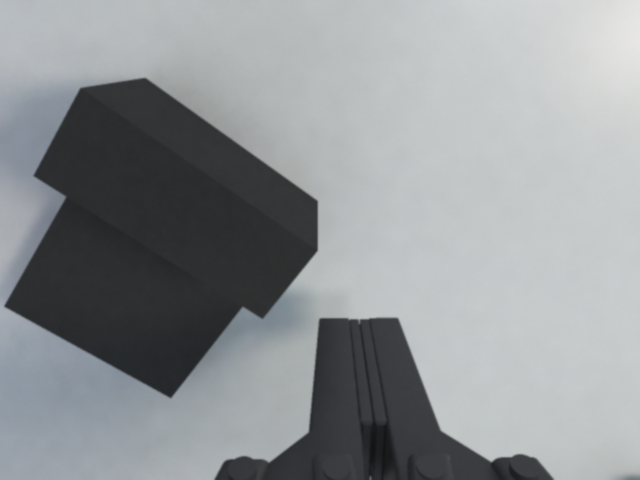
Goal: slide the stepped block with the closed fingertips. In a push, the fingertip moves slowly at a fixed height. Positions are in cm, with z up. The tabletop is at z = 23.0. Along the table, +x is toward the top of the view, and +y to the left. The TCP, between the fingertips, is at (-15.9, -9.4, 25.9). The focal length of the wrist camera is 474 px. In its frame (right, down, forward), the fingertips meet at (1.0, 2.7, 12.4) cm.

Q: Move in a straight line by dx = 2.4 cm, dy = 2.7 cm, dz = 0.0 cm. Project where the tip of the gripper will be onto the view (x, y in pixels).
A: (248, 260)

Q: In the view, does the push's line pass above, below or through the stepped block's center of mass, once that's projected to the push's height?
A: Above it

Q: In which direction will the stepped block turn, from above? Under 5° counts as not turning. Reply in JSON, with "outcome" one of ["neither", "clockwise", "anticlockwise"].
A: {"outcome": "anticlockwise"}

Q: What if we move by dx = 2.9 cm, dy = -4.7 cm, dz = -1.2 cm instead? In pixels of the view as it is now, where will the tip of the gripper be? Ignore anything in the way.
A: (536, 223)

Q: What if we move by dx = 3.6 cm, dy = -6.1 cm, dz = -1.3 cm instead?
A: (592, 198)
